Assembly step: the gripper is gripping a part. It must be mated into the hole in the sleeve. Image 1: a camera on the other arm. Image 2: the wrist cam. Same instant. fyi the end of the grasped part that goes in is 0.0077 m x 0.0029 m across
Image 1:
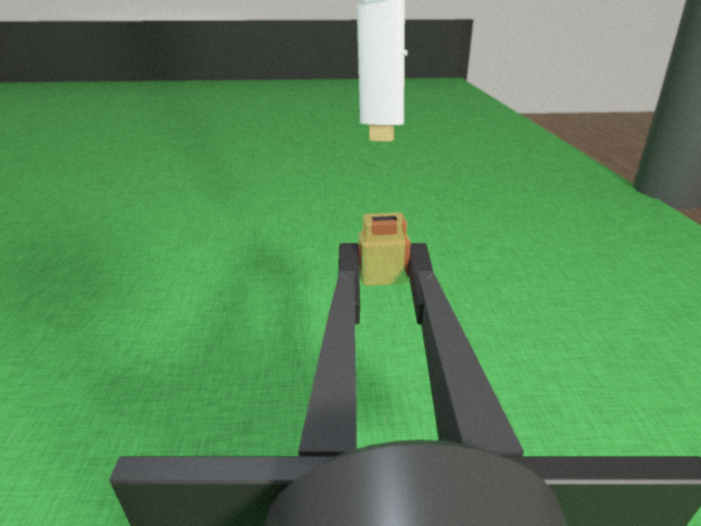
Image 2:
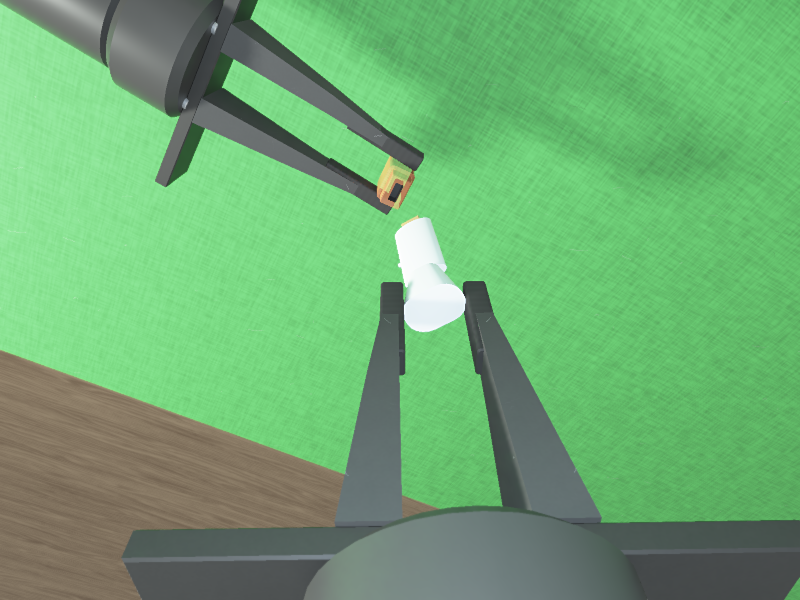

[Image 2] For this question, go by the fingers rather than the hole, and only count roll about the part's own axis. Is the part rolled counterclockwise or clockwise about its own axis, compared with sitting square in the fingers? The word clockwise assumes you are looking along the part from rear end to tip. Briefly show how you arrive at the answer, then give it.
Across its tip, its midline runs from (402, 226) to (419, 217)
Square in the fingers, that would run from (401, 222) to (420, 221)
So it's rolled about 28° counterclockwise
Answer: counterclockwise

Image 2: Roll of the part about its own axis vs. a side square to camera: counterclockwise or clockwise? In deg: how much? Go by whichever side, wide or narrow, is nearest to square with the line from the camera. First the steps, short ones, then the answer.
Across its tip, its midline runs from (402, 226) to (419, 217)
Square to the camera, that would run from (402, 224) to (420, 219)
So it's rolled about 14° counterclockwise
Answer: counterclockwise, 14 deg

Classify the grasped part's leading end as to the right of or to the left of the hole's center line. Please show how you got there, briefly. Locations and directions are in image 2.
Tip at (411, 222), hole at (395, 192)
Gap along the axis ≈ 25.6 mm
Pushed straight in, it lands at (409, 197)
Its miss has a component of 13.8 px right
Scale that way ≈ 2.26 px/mm
Offset = 13.8 / 2.26 = 6.1 mm
Answer: right

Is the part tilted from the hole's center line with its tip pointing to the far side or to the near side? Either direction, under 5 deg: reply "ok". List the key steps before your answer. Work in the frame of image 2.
If it were straight, the part would be seen about 25° from end-on
It's seen about 28° from end-on
Its rear end leans 28 - 25 = 3° to the far side, so its tip points to the near side
Answer: ok

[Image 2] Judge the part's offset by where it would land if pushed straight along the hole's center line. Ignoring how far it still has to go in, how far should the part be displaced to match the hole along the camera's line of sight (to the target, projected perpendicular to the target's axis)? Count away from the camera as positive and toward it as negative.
-2.6 mm

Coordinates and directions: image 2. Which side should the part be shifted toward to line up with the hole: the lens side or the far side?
the lens side

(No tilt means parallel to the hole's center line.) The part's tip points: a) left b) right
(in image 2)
a

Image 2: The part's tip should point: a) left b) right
b

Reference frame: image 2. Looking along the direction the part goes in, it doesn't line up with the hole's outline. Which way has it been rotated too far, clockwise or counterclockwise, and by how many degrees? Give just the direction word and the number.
clockwise 36

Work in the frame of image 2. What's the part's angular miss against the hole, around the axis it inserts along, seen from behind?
36 degrees clockwise
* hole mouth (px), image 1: (384, 218)
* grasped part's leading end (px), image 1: (381, 140)
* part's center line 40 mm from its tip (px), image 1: (380, 5)
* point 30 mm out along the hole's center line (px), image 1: (386, 131)
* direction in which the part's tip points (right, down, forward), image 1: [0.04, 0.92, 0.39]
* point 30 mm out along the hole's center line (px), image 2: (395, 221)
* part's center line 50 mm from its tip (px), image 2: (429, 290)
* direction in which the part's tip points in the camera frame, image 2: [-0.10, -0.57, 0.82]
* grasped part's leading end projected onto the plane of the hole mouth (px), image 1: (380, 211)
